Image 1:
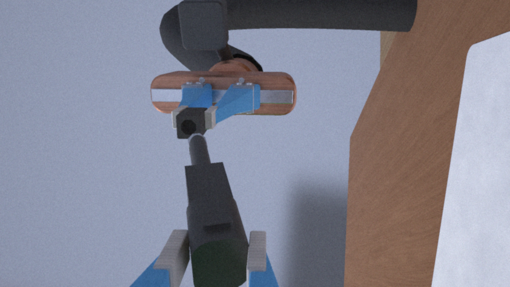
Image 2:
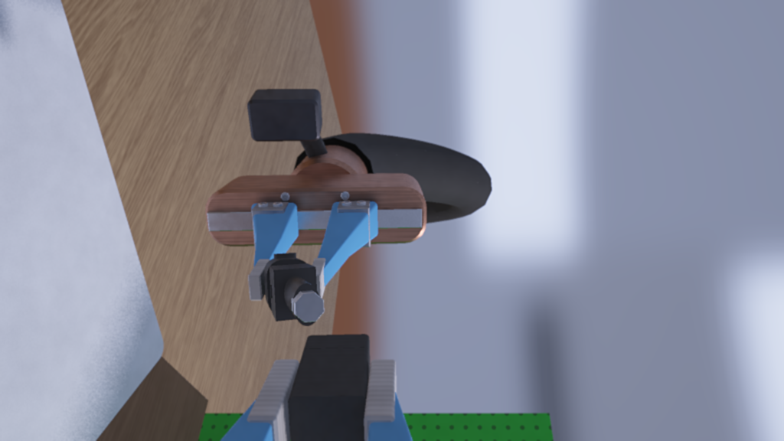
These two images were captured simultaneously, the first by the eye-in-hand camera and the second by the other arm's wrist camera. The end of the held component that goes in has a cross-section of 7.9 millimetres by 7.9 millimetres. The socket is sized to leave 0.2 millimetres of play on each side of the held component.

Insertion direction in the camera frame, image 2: [0.03, 0.24, -0.97]
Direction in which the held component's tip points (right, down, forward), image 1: [-0.24, -0.49, 0.83]
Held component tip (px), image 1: [196, 140]
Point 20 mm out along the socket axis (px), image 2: [345, 323]
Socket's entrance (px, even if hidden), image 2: [339, 362]
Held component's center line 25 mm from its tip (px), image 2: [298, 296]
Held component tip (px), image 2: [309, 307]
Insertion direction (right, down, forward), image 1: [0.03, -0.28, 0.96]
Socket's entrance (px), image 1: [188, 127]
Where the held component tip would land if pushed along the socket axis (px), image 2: [291, 360]
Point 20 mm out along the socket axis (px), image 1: [179, 136]
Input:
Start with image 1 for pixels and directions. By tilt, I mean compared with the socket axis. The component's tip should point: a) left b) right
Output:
b
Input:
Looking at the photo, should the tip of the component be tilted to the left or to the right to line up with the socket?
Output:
To the right.
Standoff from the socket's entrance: 29.2 mm
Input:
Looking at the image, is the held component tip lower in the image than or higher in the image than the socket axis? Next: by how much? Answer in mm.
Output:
0.6 mm higher
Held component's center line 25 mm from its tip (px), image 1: [202, 171]
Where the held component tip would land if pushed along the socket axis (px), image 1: [207, 126]
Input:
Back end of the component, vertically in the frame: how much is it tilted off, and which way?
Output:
14°, down
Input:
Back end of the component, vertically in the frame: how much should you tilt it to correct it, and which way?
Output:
14°, up
